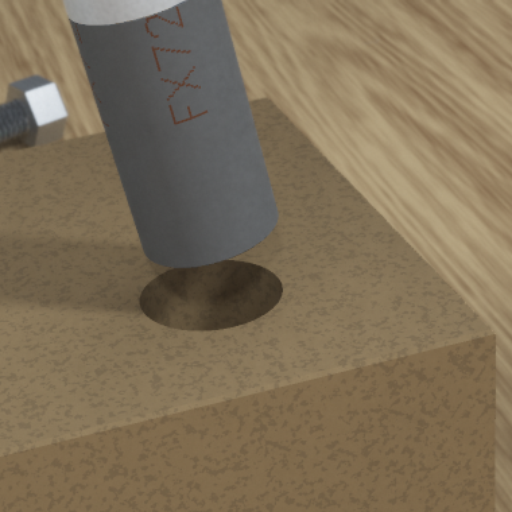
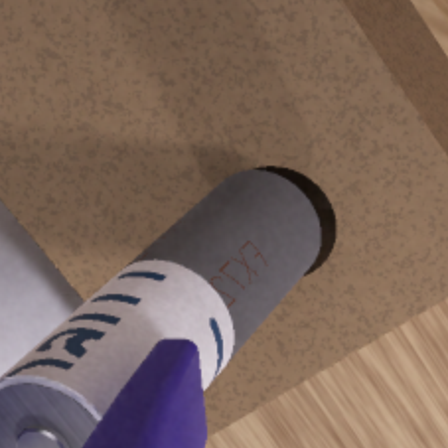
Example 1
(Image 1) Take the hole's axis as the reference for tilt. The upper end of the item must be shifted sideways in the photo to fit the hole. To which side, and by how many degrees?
Right, 10°
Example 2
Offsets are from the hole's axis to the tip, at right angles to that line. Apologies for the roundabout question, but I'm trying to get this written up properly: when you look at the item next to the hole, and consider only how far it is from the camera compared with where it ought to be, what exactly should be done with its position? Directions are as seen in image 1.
Move it closer to the camera
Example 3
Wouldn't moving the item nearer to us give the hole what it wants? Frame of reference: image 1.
Yes
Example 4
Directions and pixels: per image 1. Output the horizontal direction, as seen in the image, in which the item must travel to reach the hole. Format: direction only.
left
